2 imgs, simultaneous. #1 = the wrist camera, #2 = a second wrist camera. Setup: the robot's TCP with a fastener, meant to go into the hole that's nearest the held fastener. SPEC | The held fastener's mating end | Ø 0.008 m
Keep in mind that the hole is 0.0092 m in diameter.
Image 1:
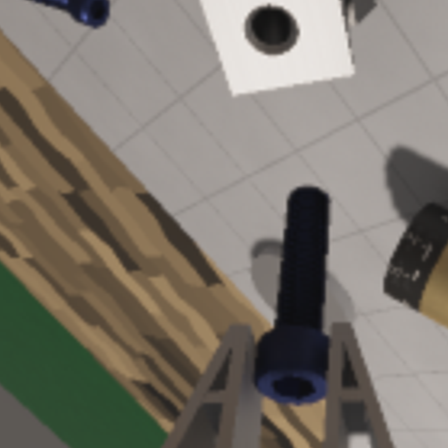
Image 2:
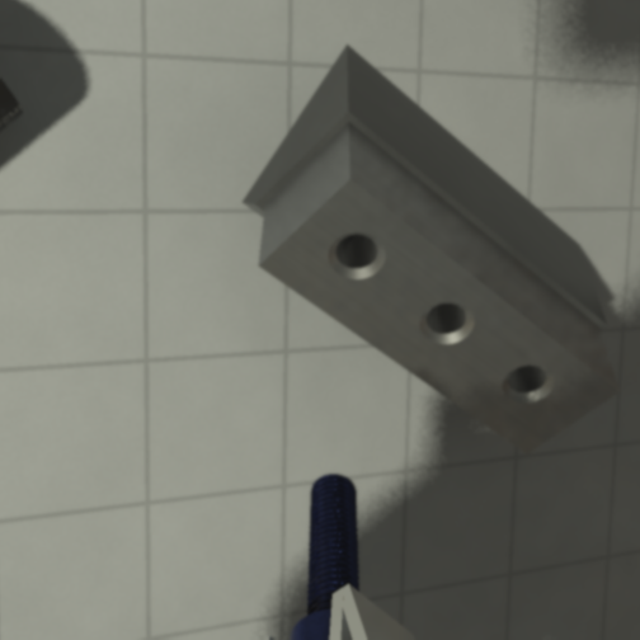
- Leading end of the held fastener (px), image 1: [309, 200]
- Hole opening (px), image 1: [271, 30]
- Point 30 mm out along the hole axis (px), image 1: [270, 107]
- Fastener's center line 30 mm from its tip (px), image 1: [297, 338]
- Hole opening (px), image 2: [356, 256]
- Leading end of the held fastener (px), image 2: [333, 490]
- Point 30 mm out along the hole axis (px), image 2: [359, 346]
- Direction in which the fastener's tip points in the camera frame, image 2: [0.00, -0.50, 0.86]
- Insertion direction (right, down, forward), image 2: [0.00, -0.61, 0.79]
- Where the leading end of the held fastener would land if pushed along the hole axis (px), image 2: [334, 277]
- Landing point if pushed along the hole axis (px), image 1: [303, 24]
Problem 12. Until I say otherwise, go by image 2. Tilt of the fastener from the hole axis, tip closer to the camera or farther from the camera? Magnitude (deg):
Farther, 8°
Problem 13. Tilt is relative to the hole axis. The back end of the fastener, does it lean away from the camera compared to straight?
No
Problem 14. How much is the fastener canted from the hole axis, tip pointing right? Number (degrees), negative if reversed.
0
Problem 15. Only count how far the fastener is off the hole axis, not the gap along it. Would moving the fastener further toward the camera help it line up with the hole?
Yes
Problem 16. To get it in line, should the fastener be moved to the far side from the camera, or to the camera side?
To the camera side, 5.6 mm.
